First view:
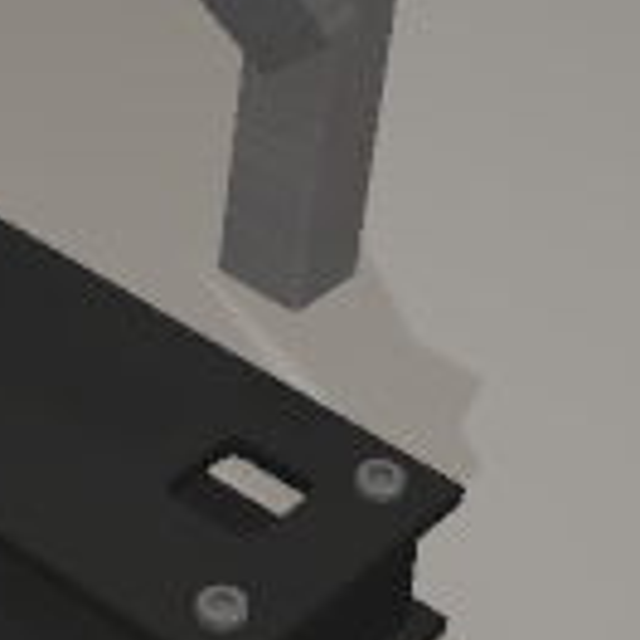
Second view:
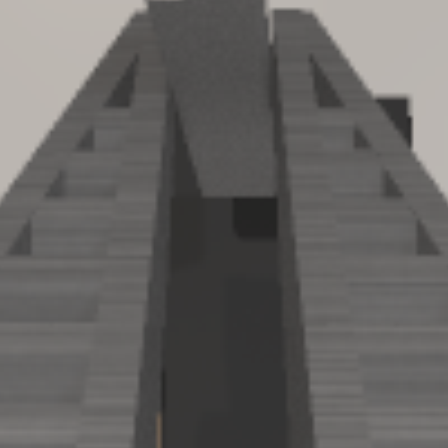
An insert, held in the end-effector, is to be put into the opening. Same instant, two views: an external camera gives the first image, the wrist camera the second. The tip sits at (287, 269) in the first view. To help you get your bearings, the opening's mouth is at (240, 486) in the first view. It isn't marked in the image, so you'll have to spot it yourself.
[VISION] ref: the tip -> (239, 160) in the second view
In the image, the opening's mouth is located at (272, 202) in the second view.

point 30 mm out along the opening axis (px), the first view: (259, 214)
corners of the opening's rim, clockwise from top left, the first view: (159, 488), (233, 432), (320, 485), (247, 543)
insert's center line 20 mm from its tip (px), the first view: (313, 69)
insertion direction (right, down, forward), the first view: [-0.07, 0.79, 0.62]
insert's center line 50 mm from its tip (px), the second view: (211, 4)
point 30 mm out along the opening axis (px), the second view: (280, 140)
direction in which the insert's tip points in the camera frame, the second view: [0.06, 0.34, 0.94]
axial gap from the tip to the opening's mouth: 21.7 mm
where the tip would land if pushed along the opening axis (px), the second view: (237, 202)
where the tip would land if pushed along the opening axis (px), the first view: (272, 461)
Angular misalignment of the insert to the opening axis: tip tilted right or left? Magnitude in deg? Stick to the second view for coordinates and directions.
right, 3°
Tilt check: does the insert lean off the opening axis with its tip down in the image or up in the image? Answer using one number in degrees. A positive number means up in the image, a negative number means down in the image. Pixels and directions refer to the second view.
-1
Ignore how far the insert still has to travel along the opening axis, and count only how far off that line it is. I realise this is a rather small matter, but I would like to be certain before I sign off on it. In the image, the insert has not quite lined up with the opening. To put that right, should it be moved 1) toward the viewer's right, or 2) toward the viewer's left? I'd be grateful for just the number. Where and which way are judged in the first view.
2
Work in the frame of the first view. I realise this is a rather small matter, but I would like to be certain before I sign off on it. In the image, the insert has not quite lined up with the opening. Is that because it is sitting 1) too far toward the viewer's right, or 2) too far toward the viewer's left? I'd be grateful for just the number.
1
